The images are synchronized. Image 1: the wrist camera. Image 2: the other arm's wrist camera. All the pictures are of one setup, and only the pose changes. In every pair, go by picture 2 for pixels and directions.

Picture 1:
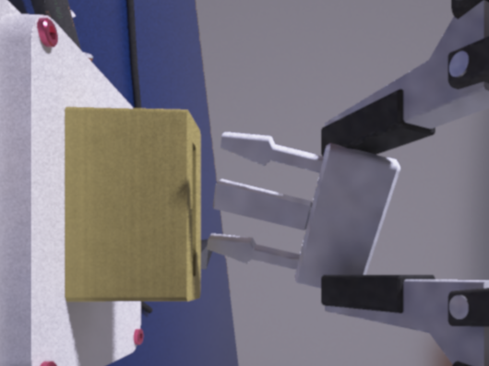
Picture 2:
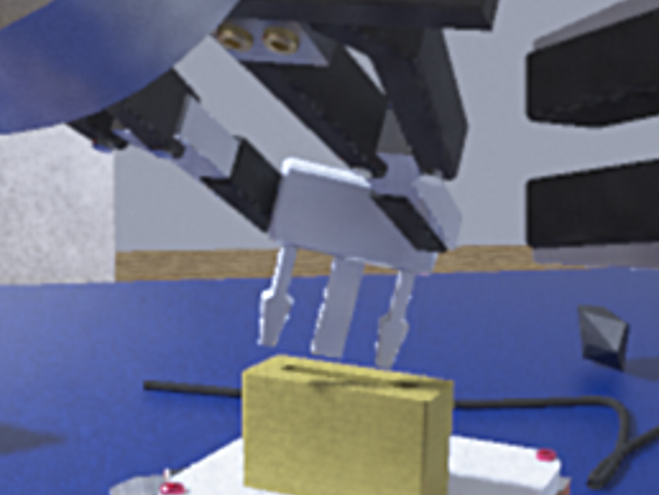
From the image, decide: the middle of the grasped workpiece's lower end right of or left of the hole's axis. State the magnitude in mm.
6.1 mm left
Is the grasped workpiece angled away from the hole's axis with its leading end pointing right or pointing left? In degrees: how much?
12 degrees left
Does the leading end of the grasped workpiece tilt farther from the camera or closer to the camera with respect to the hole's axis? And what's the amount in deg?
6 degrees farther
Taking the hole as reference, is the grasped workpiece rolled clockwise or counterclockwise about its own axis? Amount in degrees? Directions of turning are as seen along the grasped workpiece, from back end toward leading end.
28 degrees counterclockwise
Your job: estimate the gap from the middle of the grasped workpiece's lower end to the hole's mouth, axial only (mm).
7.2

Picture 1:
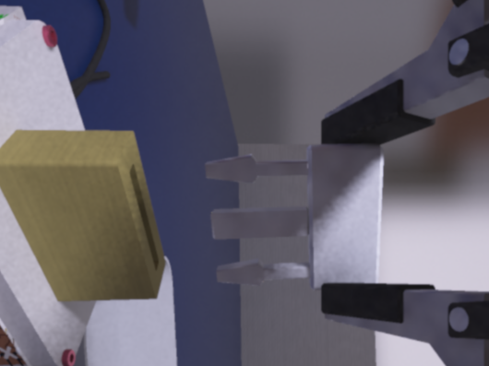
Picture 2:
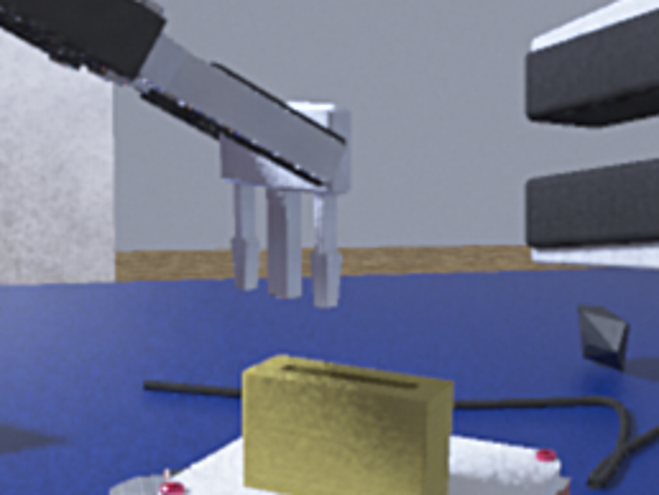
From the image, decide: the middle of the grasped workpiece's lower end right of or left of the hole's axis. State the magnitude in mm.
16.7 mm left
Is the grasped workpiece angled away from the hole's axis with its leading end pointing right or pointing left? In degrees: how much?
2 degrees right
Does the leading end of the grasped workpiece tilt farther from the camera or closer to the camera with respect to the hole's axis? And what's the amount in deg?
1 degree closer
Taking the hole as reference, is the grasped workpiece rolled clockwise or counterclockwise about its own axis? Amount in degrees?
21 degrees clockwise
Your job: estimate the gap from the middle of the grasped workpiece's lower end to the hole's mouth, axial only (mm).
23.4
